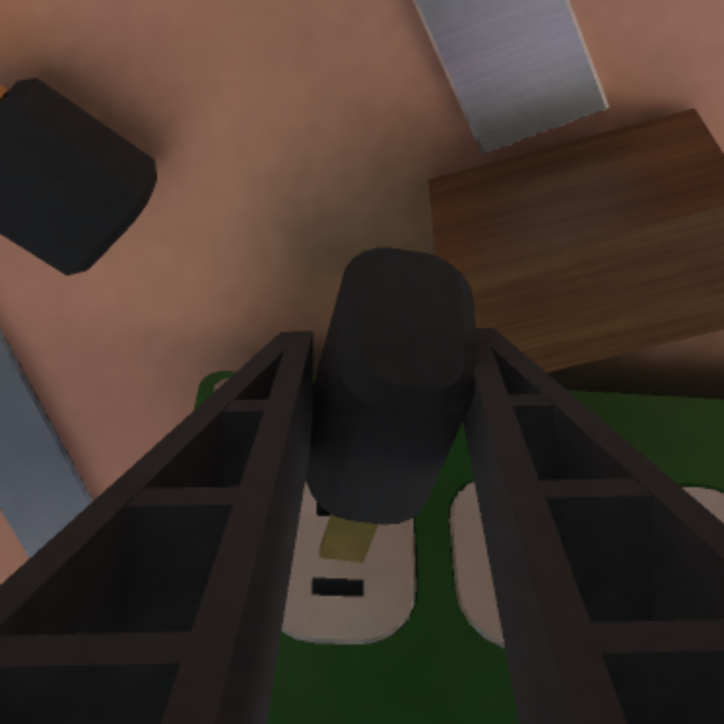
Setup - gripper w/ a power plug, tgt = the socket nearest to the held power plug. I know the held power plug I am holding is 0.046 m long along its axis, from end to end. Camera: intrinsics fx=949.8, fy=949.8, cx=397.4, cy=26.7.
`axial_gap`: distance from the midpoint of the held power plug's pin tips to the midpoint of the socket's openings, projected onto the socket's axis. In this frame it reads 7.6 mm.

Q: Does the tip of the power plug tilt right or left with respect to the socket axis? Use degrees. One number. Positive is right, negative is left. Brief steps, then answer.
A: Tip at [343, 510]
30 mm back along its center line: [385, 391]
If it were straight, that would be at [360, 351]
The difference has a component of 28.1 px right
At about 7.71 px/mm, that's 28.1 / 7.71 = 3.6 mm
Its tail end leans asin(3.6 / 30) = 7° that way, so its tip points left
So: -7
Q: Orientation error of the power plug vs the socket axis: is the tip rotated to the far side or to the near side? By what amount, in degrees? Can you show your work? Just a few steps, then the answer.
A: If it were straight, the power plug would be seen about 39° from end-on
It's seen about 29° from end-on
Its tail end leans 39 - 29 = 10° to the near side, so its tip points to the far side
So: far side, 10 deg
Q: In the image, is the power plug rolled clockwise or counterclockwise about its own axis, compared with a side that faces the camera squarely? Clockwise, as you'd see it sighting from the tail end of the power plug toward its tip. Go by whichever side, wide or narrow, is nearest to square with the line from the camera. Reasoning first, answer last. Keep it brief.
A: Across its tip, its midline runs from [322, 508] to [364, 513]
Square to the camera, that would run from [323, 502] to [363, 519]
So it's rolled about 16° counterclockwise
So: counterclockwise
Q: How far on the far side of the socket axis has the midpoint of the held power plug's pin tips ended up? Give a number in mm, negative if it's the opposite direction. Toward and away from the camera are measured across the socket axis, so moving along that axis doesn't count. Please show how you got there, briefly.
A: Tip at [343, 510], socket at [339, 546]
Gap along the axis ≈ 7.6 mm
Pushed straight in, it lands at [339, 546]
Its miss has a component of 0.1 px to the near side
Scale that way ≈ 6.13 px/mm
Offset = 0.1 / 6.13 = 0.0 mm
So: 0.0
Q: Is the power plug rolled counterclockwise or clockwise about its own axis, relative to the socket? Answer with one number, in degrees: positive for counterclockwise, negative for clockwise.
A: 0
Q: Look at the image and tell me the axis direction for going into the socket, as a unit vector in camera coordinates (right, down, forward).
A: [-0.10, 0.91, 0.41]
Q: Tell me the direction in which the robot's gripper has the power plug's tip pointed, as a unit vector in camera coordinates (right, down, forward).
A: [-0.21, 0.79, 0.57]
